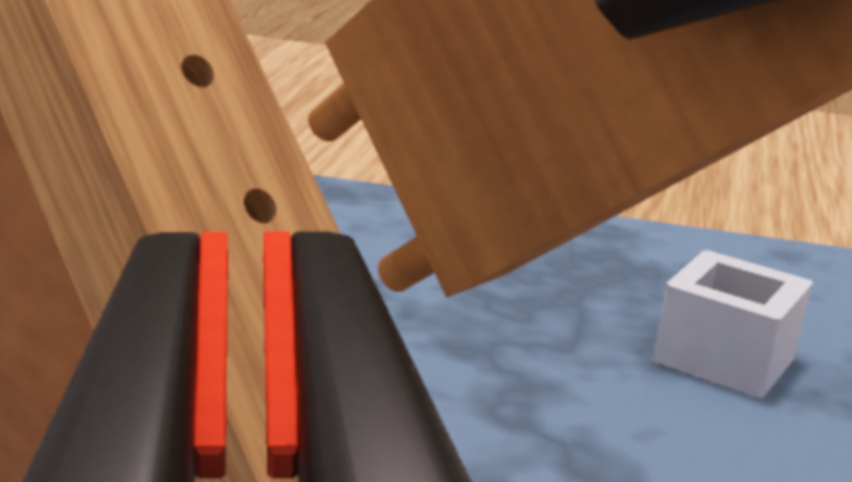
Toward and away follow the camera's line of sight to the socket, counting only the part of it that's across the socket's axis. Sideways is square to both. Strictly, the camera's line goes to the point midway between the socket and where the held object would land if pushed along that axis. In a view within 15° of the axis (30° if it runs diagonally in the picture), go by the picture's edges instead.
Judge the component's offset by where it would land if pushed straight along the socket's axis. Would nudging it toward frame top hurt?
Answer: No

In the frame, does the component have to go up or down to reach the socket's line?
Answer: It has to go up in the frame.
